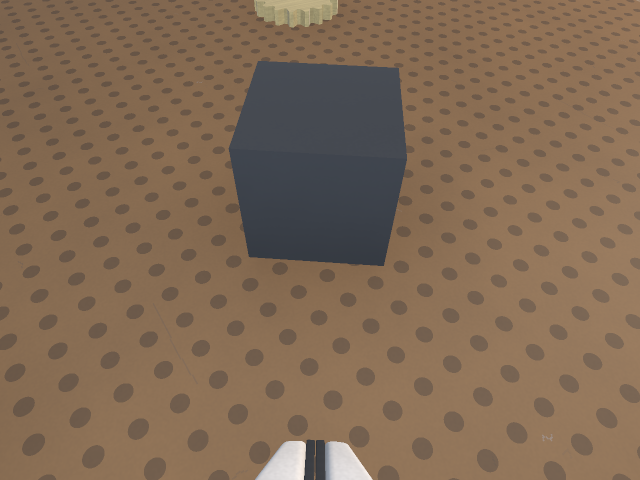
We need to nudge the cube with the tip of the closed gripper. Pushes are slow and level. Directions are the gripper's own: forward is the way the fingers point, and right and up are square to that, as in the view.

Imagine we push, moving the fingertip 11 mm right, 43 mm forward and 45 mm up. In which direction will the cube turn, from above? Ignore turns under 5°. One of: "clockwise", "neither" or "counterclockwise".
counterclockwise

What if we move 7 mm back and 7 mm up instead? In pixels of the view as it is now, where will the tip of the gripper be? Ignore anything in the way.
(315, 435)

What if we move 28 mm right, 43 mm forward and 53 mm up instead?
(417, 193)
